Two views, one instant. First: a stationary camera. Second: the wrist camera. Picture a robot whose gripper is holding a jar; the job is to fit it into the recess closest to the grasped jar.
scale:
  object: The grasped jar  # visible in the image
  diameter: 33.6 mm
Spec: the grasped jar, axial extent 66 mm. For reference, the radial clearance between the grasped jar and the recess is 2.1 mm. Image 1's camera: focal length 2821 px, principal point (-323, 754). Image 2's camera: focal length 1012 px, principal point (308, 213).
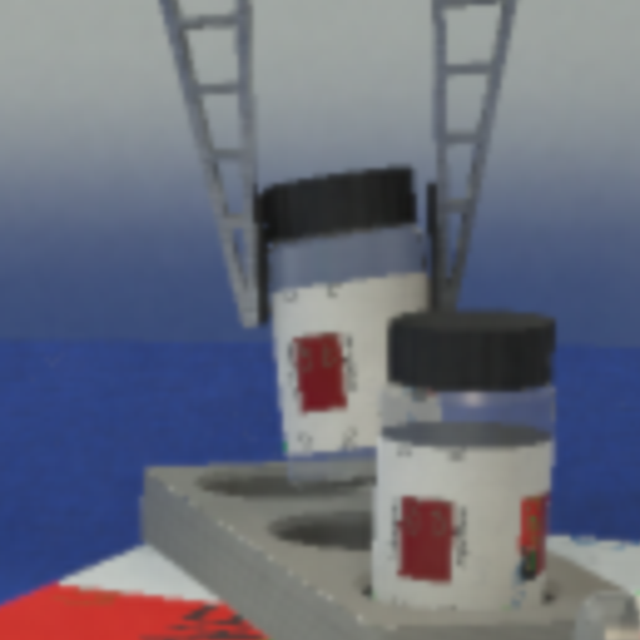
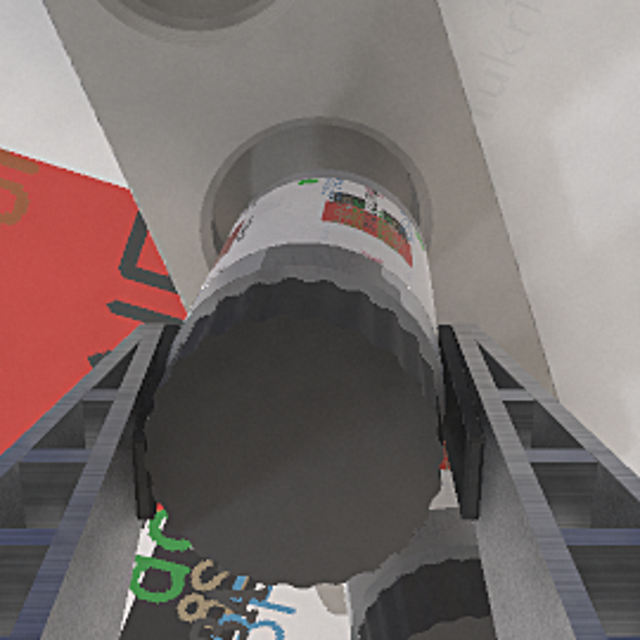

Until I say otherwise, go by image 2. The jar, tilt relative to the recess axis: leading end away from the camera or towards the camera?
Away
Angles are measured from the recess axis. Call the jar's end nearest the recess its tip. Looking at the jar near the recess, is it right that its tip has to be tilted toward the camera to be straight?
Yes
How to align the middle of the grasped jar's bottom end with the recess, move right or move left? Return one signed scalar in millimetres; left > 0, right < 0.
0.5
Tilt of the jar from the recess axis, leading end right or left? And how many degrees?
Right, 7°
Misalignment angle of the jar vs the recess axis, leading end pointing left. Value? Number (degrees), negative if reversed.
-7
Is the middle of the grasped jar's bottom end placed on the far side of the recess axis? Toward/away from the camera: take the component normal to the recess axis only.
Yes
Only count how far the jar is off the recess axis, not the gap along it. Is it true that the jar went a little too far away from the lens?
Yes
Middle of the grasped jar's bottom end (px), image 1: (367, 481)
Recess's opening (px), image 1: (361, 530)
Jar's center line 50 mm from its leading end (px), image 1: (344, 252)
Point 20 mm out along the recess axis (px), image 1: (365, 441)
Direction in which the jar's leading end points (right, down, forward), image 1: [0.13, 0.99, 0.11]
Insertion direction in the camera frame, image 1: [0.02, 0.96, 0.28]
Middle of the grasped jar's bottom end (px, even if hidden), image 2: (327, 264)
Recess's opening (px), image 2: (317, 228)
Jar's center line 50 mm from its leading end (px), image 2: (304, 391)
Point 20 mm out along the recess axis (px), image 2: (326, 278)
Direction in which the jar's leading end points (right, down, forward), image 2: [0.07, -0.26, 0.96]
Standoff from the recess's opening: 11.4 mm
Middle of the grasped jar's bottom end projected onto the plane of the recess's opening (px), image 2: (321, 236)
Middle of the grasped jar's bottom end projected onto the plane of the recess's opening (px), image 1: (365, 532)
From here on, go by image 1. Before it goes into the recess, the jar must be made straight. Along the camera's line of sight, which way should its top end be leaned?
Toward the camera
